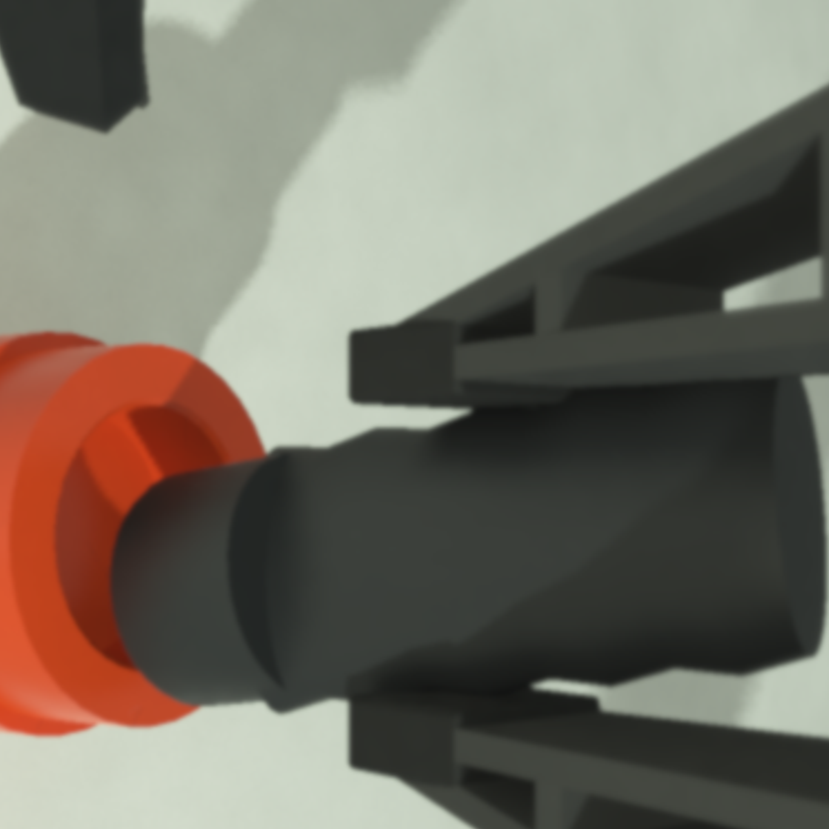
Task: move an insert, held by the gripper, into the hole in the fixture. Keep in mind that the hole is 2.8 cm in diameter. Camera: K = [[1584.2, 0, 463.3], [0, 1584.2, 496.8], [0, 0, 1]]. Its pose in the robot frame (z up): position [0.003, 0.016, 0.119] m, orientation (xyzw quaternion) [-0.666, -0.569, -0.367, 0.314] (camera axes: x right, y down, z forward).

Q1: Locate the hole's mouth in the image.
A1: (157, 535)
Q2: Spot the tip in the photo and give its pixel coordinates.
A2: (188, 590)
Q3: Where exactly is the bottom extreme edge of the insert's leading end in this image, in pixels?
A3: (196, 701)
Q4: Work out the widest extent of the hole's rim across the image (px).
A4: 261
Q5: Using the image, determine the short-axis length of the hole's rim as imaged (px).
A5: 182
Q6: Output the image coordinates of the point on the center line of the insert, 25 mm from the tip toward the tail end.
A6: (385, 563)
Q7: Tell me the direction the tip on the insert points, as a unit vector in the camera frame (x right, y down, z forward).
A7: [-0.85, 0.13, 0.51]
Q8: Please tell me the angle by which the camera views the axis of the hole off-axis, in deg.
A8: 47
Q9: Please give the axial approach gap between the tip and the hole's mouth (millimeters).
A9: 5
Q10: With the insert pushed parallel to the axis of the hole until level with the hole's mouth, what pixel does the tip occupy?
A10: (153, 588)
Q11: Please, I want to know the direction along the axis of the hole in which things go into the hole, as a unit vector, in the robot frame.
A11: [0.00, 0.00, -1.00]
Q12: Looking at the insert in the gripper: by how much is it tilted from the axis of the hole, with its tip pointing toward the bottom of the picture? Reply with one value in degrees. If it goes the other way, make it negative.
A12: +8
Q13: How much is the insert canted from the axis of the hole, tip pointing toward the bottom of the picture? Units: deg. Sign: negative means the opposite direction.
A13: +8
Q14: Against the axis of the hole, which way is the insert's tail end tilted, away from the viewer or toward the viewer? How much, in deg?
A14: 1° away
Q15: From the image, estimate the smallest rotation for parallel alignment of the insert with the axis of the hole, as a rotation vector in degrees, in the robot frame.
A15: [3, 7, 0]
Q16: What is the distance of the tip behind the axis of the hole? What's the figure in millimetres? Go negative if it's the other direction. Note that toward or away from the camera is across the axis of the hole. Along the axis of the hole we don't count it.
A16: 0
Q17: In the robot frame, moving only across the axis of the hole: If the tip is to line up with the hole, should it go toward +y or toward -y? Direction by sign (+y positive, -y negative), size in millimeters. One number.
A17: +1
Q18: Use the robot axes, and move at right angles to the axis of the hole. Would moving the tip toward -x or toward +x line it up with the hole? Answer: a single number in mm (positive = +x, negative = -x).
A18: -6
